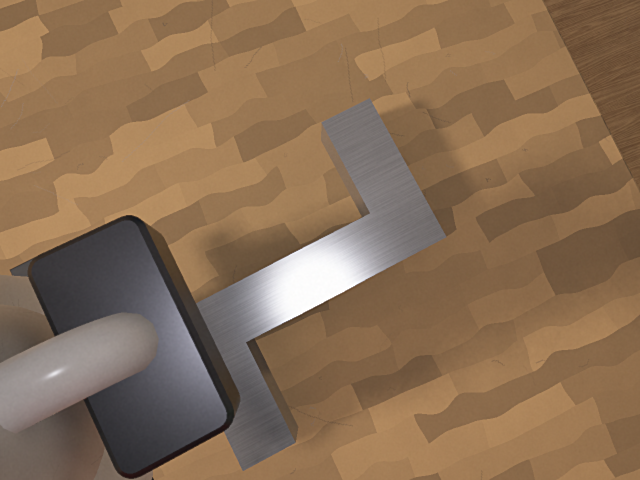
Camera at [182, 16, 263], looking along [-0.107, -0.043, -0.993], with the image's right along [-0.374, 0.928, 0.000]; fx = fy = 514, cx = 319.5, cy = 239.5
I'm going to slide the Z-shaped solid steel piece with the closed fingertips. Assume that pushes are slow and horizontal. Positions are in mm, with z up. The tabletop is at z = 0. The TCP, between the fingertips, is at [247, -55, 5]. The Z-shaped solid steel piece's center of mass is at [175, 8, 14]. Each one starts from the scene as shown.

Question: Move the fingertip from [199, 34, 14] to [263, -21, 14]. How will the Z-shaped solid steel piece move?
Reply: It slides, and turns clockwise by about 10° (seen from above).

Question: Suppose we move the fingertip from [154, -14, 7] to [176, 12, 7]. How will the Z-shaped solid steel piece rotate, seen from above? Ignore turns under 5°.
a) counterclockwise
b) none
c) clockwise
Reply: b

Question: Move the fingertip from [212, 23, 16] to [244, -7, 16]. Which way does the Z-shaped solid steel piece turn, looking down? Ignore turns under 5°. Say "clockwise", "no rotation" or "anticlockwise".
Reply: clockwise

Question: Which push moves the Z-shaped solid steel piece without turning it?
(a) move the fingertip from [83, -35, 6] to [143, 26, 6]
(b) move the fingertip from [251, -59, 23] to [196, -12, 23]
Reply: (b)

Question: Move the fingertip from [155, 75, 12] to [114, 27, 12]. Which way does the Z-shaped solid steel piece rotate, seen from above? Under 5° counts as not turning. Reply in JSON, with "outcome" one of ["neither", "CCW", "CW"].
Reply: {"outcome": "CCW"}

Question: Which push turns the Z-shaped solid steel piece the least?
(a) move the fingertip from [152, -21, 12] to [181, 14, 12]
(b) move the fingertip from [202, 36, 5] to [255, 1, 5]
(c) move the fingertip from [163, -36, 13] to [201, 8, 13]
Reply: (a)

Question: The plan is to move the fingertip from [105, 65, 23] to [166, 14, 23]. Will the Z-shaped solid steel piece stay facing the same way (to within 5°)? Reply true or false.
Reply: true

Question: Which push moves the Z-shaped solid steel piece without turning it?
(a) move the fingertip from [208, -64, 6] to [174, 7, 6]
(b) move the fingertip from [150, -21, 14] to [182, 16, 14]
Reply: (b)
